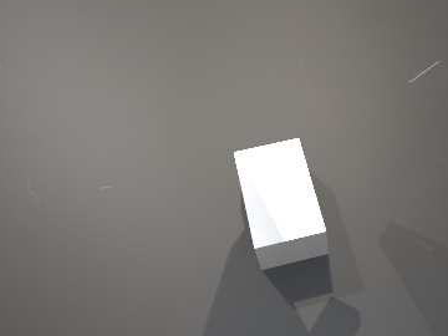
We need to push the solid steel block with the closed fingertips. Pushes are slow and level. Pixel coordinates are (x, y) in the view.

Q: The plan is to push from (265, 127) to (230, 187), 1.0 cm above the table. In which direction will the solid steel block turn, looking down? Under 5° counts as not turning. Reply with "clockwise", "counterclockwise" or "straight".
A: counterclockwise
